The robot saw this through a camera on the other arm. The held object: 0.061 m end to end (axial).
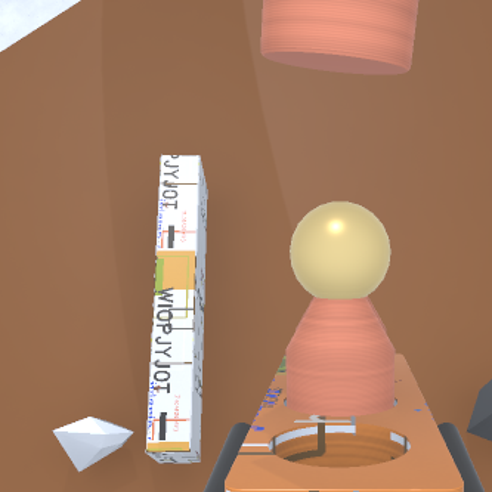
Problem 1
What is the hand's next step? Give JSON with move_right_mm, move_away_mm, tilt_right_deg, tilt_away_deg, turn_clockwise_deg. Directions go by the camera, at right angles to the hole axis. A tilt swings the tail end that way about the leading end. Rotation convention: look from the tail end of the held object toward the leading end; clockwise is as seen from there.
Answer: {"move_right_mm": 0.6, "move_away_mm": 0.2, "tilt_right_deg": -5, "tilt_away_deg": 7, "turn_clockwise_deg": 0}
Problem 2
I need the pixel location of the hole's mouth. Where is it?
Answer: (339, 442)
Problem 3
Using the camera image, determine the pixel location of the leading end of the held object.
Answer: (335, 64)
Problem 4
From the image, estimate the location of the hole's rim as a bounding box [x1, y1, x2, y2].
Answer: [268, 422, 410, 467]
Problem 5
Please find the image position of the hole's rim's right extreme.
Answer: (410, 442)
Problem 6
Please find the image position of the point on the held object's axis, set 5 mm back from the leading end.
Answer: (338, 30)
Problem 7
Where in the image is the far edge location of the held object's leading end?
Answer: (336, 72)
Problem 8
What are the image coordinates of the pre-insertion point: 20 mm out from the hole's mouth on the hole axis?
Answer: (339, 335)
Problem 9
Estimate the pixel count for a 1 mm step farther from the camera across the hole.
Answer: 1.7
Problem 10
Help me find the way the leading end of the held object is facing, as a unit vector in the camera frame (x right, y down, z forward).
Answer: [-0.10, 0.95, 0.31]
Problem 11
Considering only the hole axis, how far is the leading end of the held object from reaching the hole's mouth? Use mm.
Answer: 65.5 mm
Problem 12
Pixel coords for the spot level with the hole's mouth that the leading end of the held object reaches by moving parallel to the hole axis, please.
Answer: (336, 442)
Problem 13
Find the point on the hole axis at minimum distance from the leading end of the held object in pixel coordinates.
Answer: (339, 64)
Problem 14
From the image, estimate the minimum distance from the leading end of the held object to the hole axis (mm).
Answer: 0.6 mm
